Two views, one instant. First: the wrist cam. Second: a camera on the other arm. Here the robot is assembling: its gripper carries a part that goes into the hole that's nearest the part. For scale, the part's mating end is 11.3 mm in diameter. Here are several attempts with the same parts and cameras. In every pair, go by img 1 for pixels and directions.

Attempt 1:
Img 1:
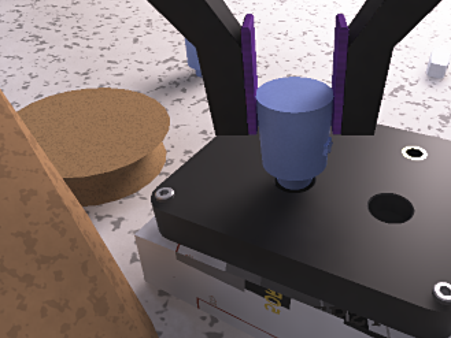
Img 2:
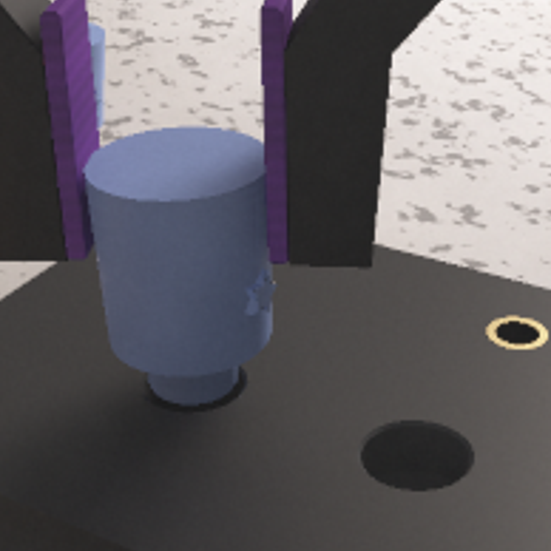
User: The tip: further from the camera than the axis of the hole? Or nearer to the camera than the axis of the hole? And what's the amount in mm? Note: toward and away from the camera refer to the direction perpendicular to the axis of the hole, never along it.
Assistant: 0.0 mm
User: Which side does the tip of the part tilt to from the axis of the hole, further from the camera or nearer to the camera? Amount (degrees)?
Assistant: 0°
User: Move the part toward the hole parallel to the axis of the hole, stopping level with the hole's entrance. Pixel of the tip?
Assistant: x=294, y=179
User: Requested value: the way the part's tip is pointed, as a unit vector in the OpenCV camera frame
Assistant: [0.00, 0.80, 0.60]

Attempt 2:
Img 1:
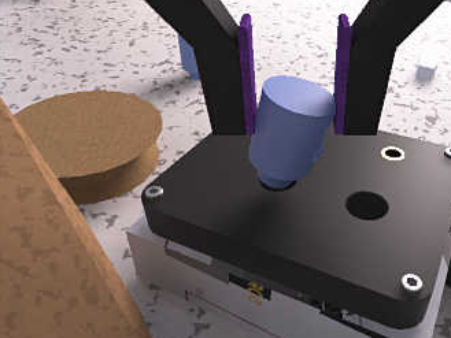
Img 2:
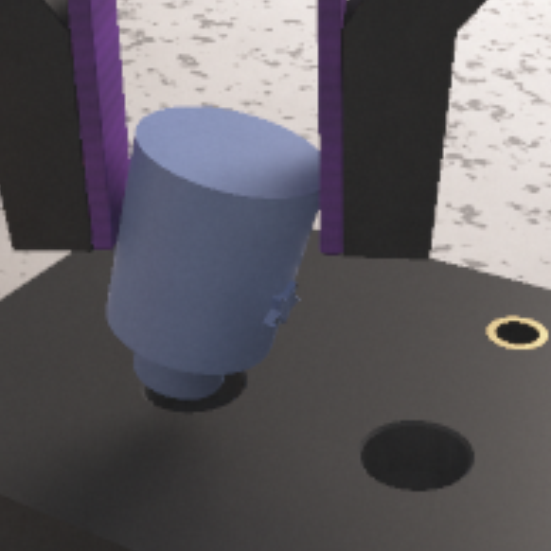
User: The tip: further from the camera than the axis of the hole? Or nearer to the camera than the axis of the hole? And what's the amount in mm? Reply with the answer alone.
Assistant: Nearer, 6.0 mm
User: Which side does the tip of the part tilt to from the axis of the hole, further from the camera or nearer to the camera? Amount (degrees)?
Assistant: Further, 1°
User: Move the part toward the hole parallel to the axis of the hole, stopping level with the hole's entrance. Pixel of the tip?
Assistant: x=275, y=190
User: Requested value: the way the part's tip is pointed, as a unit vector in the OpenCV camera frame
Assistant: [-0.27, 0.77, 0.58]

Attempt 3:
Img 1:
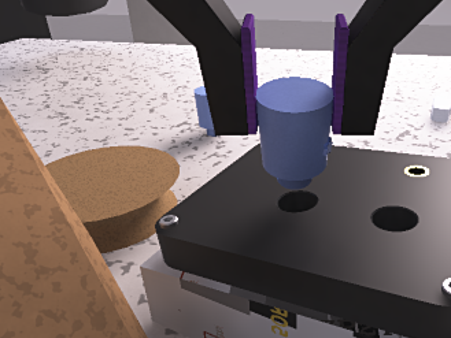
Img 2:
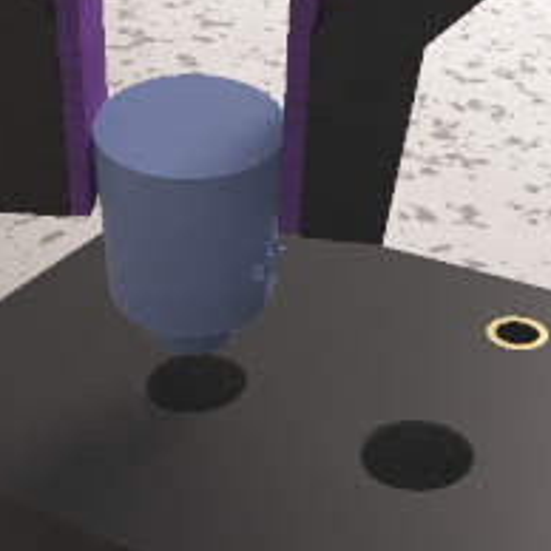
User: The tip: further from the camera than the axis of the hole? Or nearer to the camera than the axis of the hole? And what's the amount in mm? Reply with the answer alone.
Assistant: Further, 2.8 mm
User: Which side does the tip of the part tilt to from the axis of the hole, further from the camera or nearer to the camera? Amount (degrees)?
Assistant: Further, 11°
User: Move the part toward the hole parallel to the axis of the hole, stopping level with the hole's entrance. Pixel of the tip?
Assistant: x=296, y=196
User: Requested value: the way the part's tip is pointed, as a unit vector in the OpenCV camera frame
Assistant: [0.00, 0.80, 0.60]

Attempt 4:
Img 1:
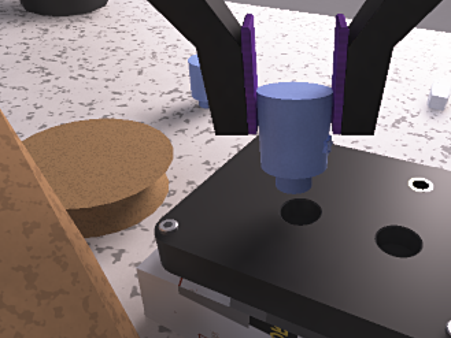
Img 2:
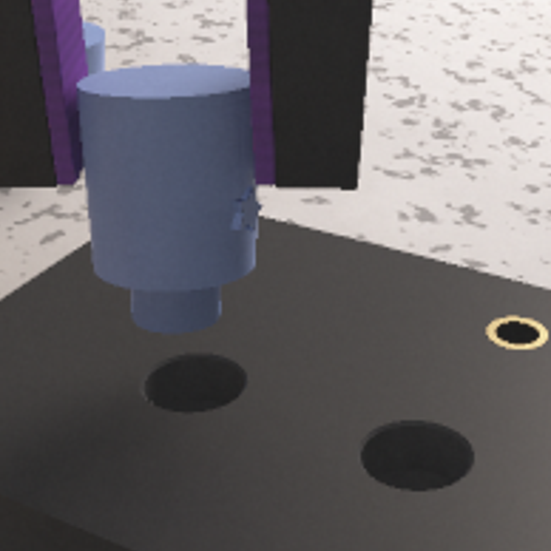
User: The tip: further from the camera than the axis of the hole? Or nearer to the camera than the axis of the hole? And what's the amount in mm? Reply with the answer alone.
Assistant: Further, 2.5 mm
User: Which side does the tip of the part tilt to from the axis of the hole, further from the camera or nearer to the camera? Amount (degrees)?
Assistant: Nearer, 9°
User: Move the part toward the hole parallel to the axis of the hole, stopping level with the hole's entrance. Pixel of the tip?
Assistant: x=293, y=206
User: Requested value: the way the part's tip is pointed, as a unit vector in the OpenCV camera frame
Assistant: [-0.01, 0.91, 0.41]

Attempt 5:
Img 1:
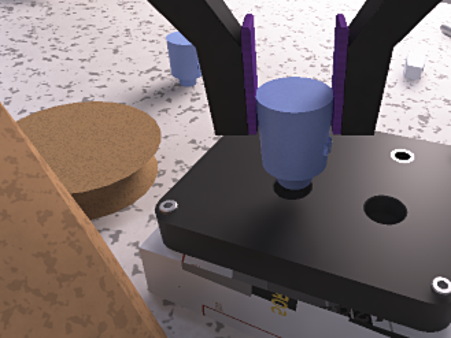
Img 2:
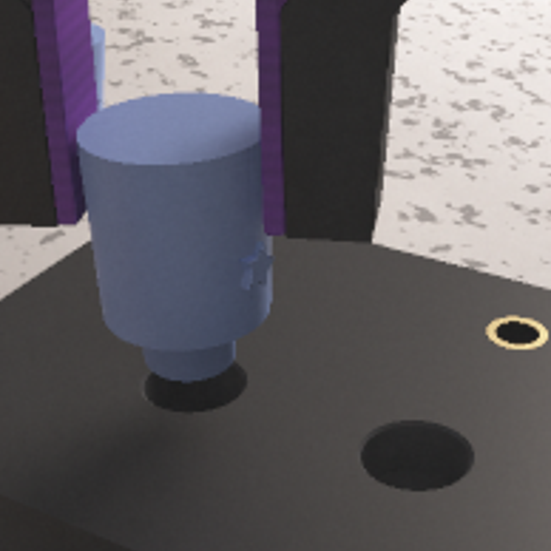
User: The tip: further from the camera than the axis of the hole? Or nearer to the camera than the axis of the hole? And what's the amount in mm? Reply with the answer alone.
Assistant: Nearer, 3.5 mm
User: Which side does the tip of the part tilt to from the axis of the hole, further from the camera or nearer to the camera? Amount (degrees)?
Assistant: 0°
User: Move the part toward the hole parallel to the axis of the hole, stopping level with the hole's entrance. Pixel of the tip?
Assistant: x=294, y=193
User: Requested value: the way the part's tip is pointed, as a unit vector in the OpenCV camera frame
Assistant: [0.00, 0.80, 0.60]

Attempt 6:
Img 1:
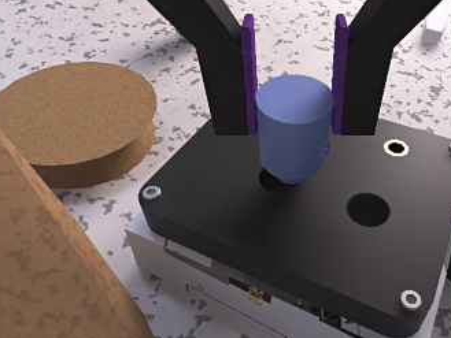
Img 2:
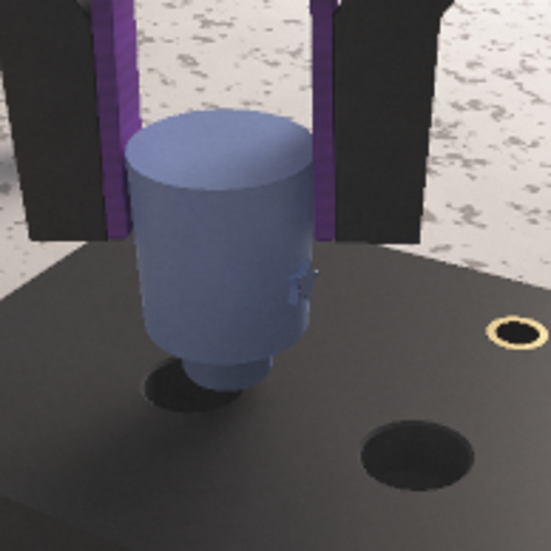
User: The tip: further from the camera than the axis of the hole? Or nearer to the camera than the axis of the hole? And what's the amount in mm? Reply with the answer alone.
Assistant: 0.0 mm
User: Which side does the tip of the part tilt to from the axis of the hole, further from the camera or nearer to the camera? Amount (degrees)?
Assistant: Further, 2°
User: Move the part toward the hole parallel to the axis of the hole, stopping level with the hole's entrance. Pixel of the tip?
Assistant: x=291, y=176
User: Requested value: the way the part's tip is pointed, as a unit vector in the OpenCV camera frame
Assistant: [-0.04, 0.67, 0.74]
